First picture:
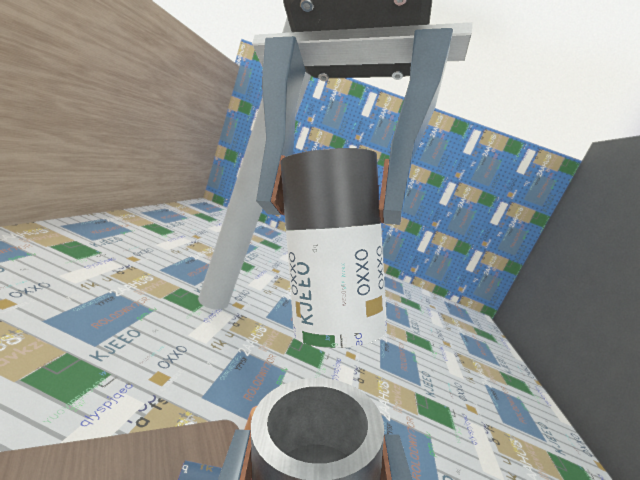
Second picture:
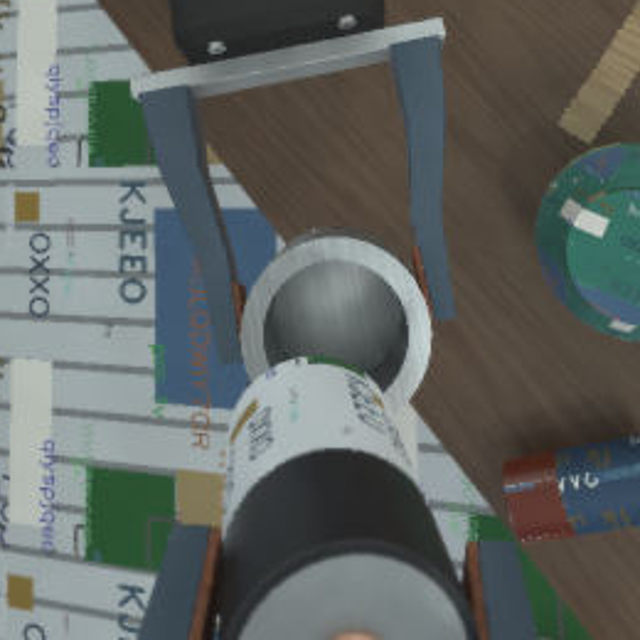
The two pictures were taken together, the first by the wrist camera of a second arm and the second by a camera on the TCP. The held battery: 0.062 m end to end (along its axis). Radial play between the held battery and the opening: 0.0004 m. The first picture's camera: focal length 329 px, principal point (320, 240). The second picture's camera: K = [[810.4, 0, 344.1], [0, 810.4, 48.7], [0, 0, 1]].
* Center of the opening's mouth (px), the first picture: (317, 419)
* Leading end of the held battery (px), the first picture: (340, 330)
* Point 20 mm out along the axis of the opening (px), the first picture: (319, 366)
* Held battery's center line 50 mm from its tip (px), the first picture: (330, 189)
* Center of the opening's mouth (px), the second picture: (335, 334)
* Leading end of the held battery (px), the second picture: (311, 439)
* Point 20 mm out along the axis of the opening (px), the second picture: (334, 355)
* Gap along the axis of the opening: 25.9 mm
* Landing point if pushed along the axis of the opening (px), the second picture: (316, 400)
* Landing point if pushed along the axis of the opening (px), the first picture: (337, 393)
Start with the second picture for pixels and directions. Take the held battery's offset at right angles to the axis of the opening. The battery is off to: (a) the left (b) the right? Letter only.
a
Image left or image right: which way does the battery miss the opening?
Image left
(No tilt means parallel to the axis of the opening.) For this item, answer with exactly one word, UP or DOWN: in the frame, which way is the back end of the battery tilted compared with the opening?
DOWN
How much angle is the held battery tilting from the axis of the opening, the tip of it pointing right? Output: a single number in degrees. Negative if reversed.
-7
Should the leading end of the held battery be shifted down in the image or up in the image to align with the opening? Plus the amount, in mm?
Up, 14.4 mm
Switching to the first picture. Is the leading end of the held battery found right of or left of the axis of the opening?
Right
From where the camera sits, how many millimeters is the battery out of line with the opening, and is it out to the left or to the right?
6.7 mm, to the right
